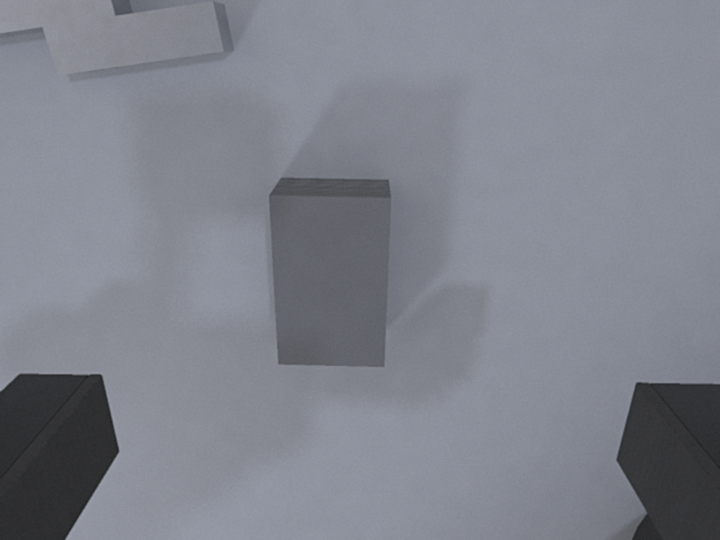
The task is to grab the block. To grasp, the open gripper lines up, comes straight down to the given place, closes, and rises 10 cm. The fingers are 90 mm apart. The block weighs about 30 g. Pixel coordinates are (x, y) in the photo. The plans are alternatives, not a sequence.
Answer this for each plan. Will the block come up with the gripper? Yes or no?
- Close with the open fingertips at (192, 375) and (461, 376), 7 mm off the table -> No
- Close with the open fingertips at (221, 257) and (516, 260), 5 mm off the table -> Yes
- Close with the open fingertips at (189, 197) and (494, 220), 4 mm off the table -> Yes
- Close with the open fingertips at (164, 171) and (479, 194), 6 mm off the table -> Yes
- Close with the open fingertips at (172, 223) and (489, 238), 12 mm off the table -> Yes
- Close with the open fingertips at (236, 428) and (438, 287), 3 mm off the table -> No
